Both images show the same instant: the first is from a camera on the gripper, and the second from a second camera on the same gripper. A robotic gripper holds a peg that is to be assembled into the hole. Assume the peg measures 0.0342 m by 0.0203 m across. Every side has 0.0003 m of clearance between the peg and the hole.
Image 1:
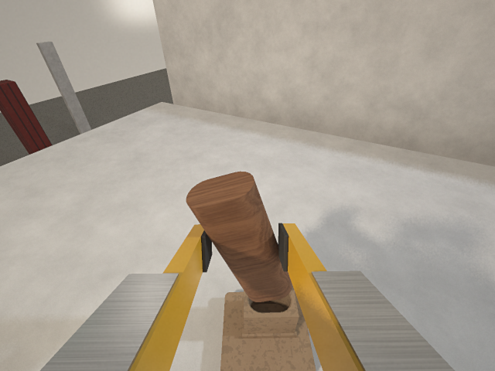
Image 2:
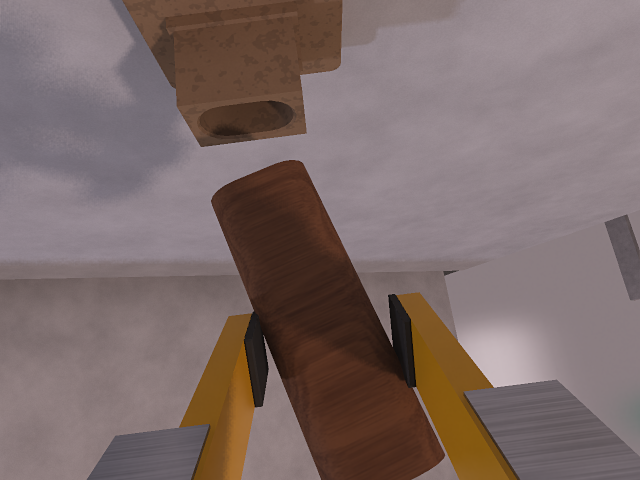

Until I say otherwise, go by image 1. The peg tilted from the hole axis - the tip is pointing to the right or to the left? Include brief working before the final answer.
Tip at (268, 286)
50 mm back along its center line: (248, 247)
If it were straight, that would be at (272, 242)
The difference has a component of 23.2 px to the left
At about 1.68 px/mm, that's 23.2 / 1.68 = 13.8 mm
Its back end leans asin(13.8 / 50) = 16° that way, so its tip points to the right
Answer: Right
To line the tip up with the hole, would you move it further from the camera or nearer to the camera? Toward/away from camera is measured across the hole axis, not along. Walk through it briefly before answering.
Image 1: tip at (268, 286), hole at (269, 298)
Image 2: tip at (259, 185), hole at (247, 121)
Let g be the gap along the axis, d the offset away from image 1's camera, and s the offset to the right in image 1
s ≈ -1.6 mm
In image 1 it looks 7.9 mm out along the axis: 0.46 g + 0.89 d + 0.01 s = 7.9
In image 2 it looks 21.6 mm out along the axis: 0.85 g + 0.53 d - 0.03 s = 21.6
Solving: g = 29.2 mm, d = -6.2 mm
Answer: Further
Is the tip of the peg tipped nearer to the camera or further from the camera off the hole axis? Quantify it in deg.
5 deg further
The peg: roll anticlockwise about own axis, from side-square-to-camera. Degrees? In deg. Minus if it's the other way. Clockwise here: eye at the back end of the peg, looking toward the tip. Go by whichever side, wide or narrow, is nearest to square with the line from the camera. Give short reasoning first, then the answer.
Across its tip, its midline runs from (246, 290) to (291, 282)
Square to the camera, that would run from (248, 298) to (288, 275)
So it's rolled about 20° clockwise
Answer: -20
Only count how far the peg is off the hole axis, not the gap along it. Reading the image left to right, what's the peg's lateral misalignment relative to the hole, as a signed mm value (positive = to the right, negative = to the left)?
-1.6 mm
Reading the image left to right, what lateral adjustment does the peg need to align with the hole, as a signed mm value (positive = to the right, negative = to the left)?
+1.6 mm
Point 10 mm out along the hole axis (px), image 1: (270, 292)
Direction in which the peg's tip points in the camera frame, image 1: [0.29, 0.72, 0.62]
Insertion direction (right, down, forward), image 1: [0.01, 0.78, 0.62]
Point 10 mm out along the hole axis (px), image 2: (249, 145)
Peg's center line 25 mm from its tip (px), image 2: (287, 249)
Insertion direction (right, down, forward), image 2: [-0.13, -0.95, 0.29]
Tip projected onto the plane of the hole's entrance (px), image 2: (251, 112)
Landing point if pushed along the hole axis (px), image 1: (267, 305)
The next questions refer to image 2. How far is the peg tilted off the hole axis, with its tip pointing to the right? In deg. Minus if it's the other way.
-16
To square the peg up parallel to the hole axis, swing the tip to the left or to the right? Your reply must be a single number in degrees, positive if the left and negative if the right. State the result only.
-16
